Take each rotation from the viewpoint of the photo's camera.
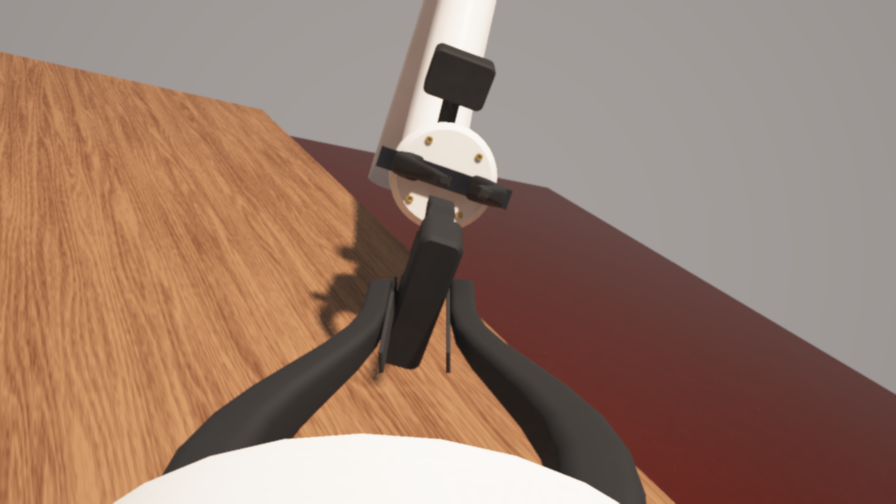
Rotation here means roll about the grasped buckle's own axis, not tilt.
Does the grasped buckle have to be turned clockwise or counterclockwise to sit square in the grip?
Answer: counterclockwise
